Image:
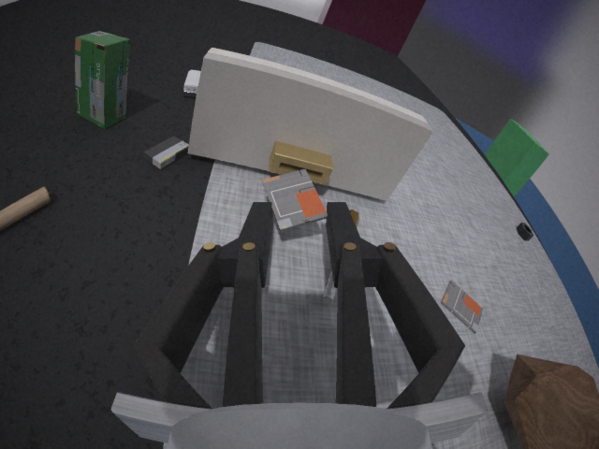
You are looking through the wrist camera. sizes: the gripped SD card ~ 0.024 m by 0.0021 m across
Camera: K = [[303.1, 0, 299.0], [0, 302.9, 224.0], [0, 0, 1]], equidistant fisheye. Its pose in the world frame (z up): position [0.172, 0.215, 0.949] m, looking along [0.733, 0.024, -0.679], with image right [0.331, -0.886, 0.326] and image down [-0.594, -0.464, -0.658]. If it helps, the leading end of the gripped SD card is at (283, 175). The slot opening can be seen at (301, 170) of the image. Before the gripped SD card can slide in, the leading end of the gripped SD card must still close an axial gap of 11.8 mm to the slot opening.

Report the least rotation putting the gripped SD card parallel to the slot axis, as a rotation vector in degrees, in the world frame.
[-2, 4, -20]
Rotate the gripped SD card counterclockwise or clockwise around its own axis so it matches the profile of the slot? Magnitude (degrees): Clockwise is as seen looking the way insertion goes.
20 degrees clockwise
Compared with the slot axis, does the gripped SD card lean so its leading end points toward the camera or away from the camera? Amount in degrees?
12 degrees toward
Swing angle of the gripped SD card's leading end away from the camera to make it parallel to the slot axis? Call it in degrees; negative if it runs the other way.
12
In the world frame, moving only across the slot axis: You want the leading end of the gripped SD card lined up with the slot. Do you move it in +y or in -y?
-y
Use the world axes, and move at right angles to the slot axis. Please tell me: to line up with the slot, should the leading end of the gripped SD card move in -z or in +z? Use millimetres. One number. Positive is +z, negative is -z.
-2
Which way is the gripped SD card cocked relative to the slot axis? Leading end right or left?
Left
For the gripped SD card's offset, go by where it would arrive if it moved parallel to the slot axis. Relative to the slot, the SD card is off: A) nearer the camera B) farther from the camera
A
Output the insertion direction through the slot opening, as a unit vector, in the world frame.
[0.92, 0.39, 0.00]
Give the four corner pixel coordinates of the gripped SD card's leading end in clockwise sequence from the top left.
(261, 179), (305, 168), (305, 171), (262, 182)
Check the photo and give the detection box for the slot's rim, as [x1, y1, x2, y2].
[278, 162, 323, 177]
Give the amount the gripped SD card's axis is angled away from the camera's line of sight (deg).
50
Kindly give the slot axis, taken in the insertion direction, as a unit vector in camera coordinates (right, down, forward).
[-0.04, -0.73, 0.68]
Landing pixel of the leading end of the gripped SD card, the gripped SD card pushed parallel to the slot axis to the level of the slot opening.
(283, 162)
